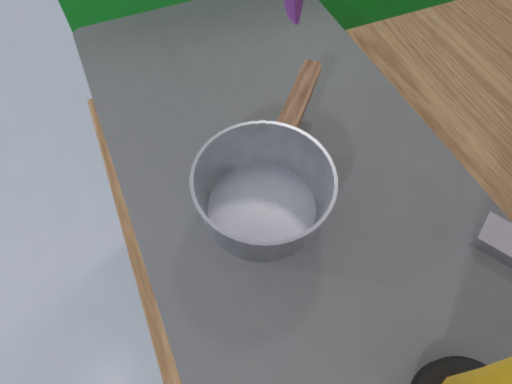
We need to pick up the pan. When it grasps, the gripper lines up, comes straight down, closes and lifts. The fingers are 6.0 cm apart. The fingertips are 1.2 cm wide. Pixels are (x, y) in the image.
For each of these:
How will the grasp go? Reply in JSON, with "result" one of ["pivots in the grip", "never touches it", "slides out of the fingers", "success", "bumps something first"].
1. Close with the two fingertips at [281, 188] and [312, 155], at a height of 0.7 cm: {"result": "success"}
